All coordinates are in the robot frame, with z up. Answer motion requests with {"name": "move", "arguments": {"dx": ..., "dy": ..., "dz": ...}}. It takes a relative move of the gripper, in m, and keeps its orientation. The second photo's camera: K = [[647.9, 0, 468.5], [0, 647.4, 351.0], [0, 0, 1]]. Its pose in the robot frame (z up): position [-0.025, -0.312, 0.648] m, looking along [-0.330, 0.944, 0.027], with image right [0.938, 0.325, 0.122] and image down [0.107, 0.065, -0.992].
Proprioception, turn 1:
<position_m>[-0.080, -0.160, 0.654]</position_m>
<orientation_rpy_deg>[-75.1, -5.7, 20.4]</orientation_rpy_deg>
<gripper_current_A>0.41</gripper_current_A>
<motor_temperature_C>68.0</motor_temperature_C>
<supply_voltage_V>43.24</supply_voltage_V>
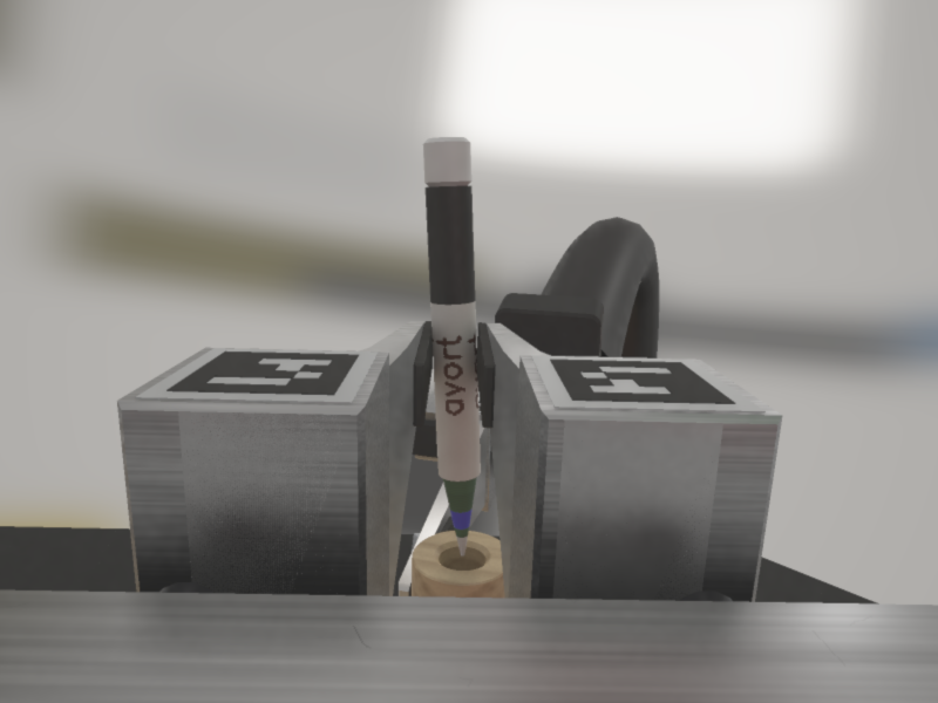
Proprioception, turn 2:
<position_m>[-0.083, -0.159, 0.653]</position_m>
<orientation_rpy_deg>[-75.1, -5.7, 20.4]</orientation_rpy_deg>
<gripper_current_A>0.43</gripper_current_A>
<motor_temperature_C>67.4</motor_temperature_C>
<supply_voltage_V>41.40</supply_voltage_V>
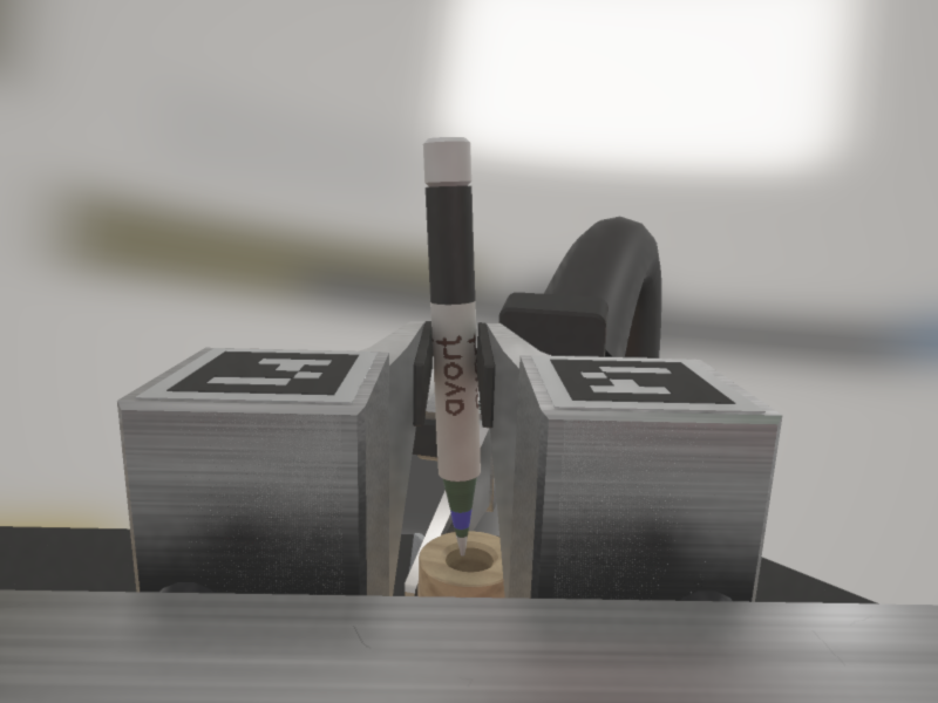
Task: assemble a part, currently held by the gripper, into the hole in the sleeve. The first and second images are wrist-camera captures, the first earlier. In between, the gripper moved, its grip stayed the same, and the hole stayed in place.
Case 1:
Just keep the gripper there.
{"name": "move", "arguments": {"dx": 0.000, "dy": 0.000, "dz": 0.000}}
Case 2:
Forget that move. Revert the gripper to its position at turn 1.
{"name": "move", "arguments": {"dx": 0.003, "dy": -0.001, "dz": 0.001}}
